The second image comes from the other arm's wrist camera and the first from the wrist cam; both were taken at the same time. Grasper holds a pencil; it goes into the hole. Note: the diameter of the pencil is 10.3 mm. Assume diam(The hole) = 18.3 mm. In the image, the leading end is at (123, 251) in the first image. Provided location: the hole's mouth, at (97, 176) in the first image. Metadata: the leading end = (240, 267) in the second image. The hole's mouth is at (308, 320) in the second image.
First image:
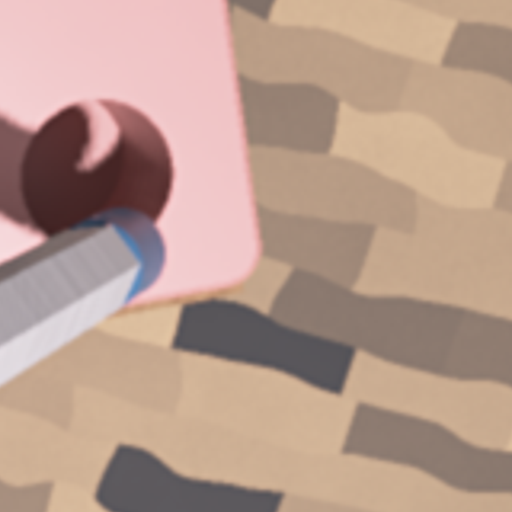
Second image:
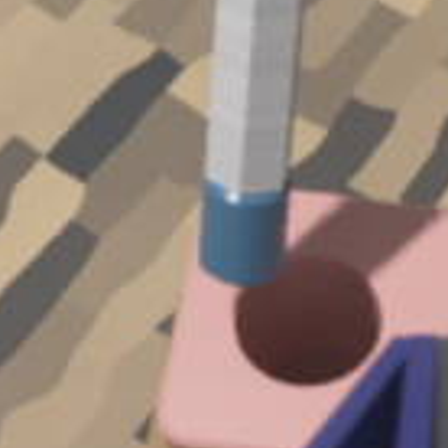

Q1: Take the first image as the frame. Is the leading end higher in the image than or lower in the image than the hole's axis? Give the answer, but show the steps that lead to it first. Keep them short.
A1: Leading end at (123, 251), hole at (97, 176)
Gap along the axis ≈ 10.4 mm
Pushed straight in, it lands at (103, 241)
Its miss has a component of 65.0 px down in the image
Scale that way ≈ 8.43 px/mm
Offset = 65.0 / 8.43 = 7.7 mm
Final answer: lower

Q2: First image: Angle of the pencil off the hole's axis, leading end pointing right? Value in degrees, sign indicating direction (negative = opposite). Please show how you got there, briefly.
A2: Leading end at (123, 251)
30 mm back along its center line: (51, 292)
If it were straight, that would be at (193, 287)
The difference has a component of 134.3 px left
At about 9.68 px/mm, that's 134.3 / 9.68 = 13.9 mm
Its rear end leans asin(13.9 / 30) = 28° that way, so its leading end points right
Final answer: 28
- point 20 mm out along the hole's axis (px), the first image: (138, 192)
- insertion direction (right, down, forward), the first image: [-0.05, -0.17, 0.98]
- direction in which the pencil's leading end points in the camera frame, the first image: [0.42, -0.18, 0.89]
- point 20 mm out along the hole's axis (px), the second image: (300, 236)
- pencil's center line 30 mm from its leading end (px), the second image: (258, 42)
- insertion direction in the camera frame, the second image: [-0.02, 0.49, 0.87]
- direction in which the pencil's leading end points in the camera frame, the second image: [-0.13, 0.83, 0.55]
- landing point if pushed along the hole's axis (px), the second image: (246, 309)
